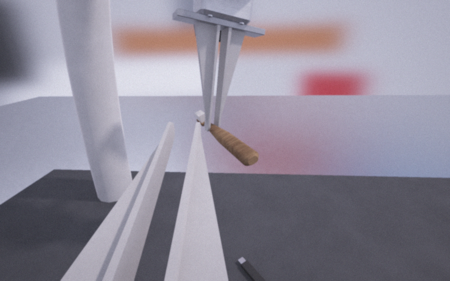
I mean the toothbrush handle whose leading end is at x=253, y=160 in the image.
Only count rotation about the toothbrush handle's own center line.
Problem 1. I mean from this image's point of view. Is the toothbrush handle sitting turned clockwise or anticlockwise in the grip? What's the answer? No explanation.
anticlockwise

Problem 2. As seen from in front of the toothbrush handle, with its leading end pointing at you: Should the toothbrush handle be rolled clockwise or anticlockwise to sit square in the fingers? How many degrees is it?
clockwise, 30 degrees
